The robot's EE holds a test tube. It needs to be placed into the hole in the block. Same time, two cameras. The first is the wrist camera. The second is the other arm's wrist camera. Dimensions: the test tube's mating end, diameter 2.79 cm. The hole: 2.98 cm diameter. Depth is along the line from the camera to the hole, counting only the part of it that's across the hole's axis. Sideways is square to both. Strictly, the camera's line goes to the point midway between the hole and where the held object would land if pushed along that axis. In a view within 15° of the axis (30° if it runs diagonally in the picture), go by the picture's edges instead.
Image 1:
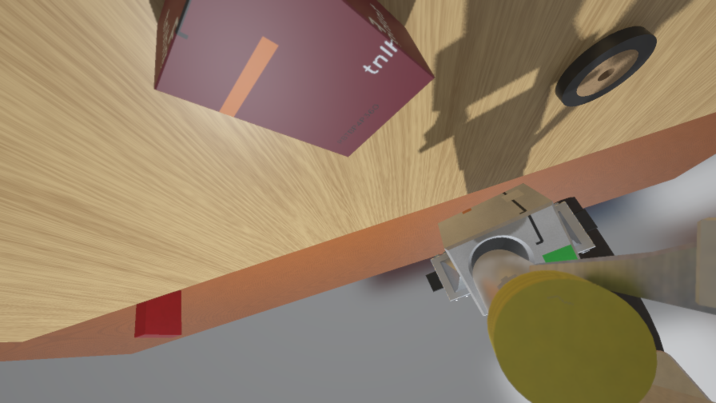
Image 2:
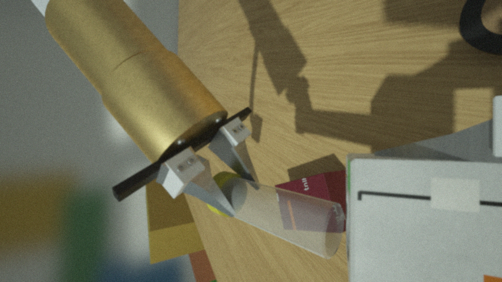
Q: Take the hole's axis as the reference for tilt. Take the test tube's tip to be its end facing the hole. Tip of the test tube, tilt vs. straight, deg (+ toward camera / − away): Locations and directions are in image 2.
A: 17°
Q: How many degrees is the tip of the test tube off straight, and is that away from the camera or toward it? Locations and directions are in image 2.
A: 17°, toward the camera
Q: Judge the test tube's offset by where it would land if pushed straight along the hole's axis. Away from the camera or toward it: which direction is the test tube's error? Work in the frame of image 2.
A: Toward the camera.
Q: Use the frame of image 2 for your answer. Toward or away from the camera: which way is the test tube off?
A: Toward the camera
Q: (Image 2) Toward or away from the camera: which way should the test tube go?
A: Away from the camera
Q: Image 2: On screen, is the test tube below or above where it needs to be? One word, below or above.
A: below
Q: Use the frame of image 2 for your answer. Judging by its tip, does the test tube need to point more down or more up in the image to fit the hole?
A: up
